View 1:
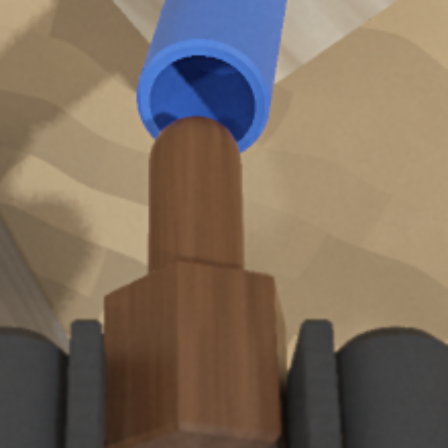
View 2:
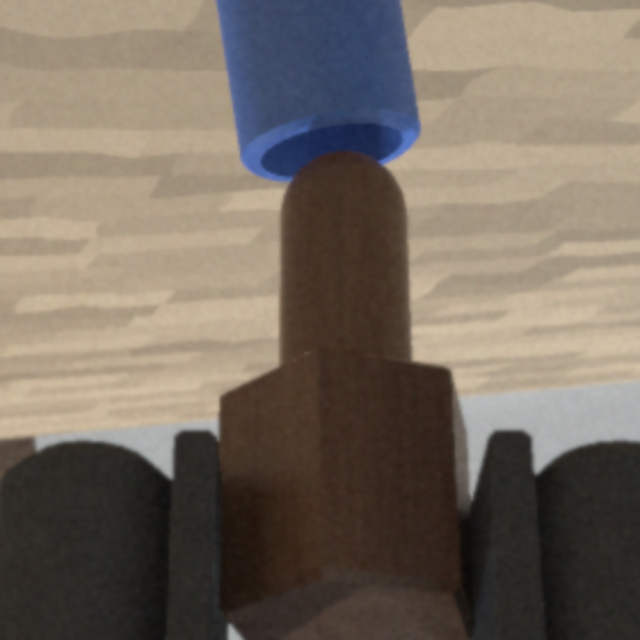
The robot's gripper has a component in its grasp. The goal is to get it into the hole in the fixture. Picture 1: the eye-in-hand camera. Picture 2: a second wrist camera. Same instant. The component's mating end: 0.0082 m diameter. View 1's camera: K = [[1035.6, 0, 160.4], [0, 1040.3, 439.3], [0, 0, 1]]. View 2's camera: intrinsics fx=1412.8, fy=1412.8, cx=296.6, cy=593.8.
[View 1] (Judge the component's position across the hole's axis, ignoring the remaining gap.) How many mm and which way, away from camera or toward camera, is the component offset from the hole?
1.3 mm away from the camera.
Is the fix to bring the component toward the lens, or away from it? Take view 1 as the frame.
Toward the lens, 1.3 mm.
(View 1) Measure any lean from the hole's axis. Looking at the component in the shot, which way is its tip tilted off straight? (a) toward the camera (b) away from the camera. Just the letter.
a
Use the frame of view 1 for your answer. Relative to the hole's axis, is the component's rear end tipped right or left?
Right
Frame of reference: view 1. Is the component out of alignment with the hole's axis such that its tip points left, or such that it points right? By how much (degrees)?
12° left
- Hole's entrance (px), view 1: (202, 105)
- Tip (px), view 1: (194, 127)
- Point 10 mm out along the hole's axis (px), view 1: (186, 170)
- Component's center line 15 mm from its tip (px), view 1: (196, 274)
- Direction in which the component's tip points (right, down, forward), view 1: [0.00, -0.93, 0.37]
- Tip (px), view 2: (342, 166)
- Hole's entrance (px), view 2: (331, 151)
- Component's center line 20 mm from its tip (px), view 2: (346, 438)
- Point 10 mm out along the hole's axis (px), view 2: (355, 299)
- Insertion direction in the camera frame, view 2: [-0.15, -0.99, 0.03]
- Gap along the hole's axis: 1.5 mm
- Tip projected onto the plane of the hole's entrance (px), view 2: (339, 143)
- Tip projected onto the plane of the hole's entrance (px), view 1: (196, 118)
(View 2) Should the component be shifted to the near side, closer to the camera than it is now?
No
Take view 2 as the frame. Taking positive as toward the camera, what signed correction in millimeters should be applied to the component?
-1.2 mm
